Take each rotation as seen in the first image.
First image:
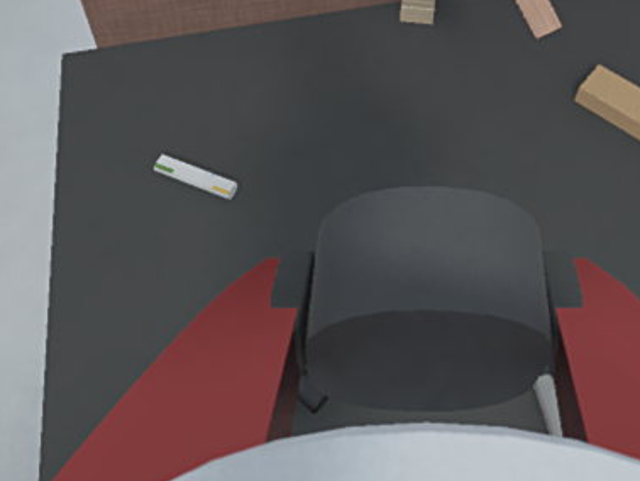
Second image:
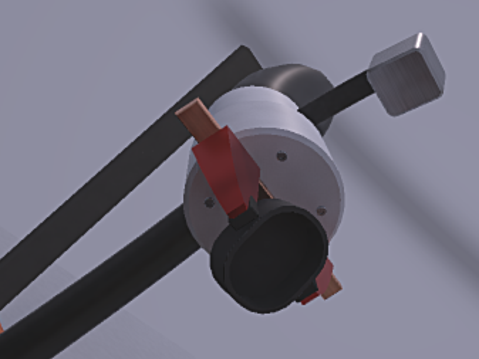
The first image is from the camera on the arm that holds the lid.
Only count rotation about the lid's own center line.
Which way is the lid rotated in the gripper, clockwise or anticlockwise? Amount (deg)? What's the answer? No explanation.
clockwise, 5°
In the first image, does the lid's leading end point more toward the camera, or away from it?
away
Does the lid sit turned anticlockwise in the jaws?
no
